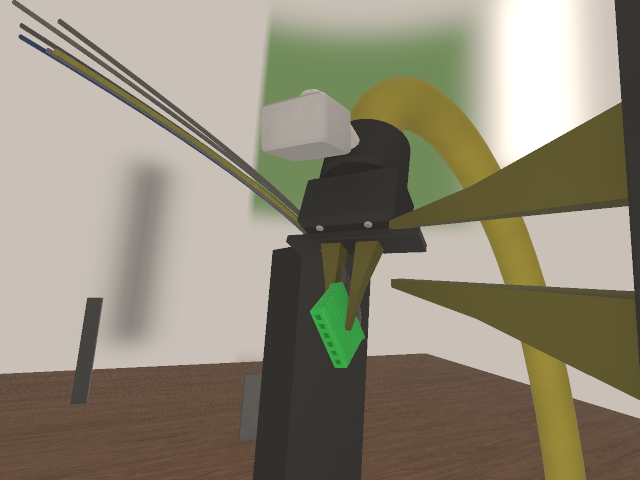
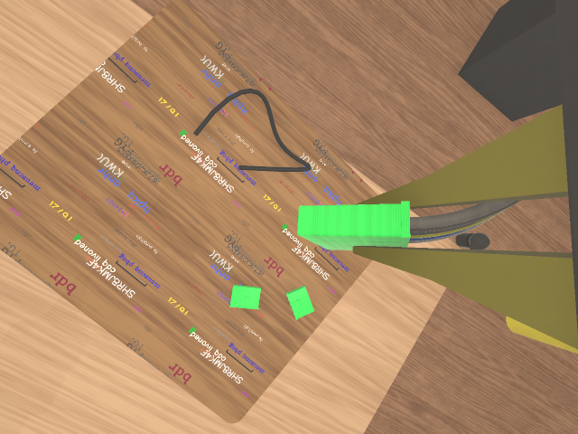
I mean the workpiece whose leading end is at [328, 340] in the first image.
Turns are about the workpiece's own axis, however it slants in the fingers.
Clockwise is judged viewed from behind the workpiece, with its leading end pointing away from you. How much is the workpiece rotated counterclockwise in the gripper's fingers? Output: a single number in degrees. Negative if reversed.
-9.9
